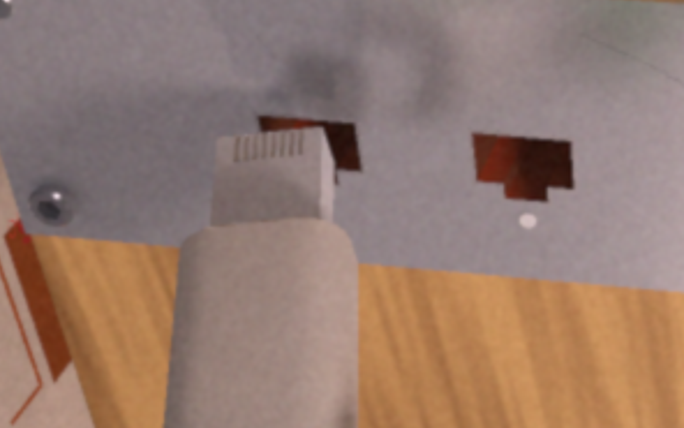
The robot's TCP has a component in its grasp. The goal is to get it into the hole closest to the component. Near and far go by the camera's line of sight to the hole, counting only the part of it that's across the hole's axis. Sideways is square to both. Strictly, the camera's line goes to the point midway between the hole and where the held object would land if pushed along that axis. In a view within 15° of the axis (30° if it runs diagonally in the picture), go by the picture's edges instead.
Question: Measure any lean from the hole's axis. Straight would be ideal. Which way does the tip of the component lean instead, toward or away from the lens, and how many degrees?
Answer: Toward the lens, 6.1°
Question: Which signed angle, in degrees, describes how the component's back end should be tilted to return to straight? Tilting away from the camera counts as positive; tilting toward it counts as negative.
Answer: -6.1°
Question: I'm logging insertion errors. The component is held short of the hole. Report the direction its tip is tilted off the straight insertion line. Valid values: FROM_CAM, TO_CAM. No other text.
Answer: TO_CAM
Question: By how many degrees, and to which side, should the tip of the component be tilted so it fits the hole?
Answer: 23.9° to the right
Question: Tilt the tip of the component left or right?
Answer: Right
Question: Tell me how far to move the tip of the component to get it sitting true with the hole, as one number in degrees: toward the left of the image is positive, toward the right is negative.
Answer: -23.9°
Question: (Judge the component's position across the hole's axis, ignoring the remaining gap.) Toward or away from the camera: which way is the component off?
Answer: Toward the camera
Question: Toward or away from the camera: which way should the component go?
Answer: Away from the camera
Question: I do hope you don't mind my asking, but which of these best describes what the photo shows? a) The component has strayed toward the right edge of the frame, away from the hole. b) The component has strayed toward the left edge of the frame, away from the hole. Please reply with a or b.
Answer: b
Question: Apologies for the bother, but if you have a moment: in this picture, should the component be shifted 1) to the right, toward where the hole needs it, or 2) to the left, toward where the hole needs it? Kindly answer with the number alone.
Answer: 1
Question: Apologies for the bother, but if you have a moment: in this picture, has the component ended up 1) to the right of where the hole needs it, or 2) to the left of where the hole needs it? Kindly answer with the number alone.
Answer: 2
